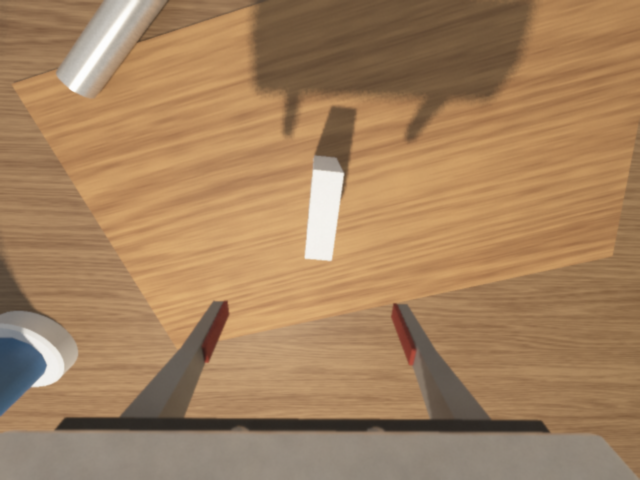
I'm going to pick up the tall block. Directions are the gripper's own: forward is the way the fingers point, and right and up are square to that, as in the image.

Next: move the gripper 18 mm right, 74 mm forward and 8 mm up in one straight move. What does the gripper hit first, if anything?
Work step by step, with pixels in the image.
Path of the gripper's tip: (311, 308) to (337, 234)
Height above the table: 132 mm to 59 mm
Nothing is in the way.
Answer: Nothing

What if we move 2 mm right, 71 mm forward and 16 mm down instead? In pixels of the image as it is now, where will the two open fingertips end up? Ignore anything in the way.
(261, 264) and (368, 267)

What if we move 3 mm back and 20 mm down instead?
(231, 343) and (388, 345)

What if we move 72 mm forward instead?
(257, 244) and (367, 246)

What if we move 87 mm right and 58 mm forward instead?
(381, 255) and (496, 258)
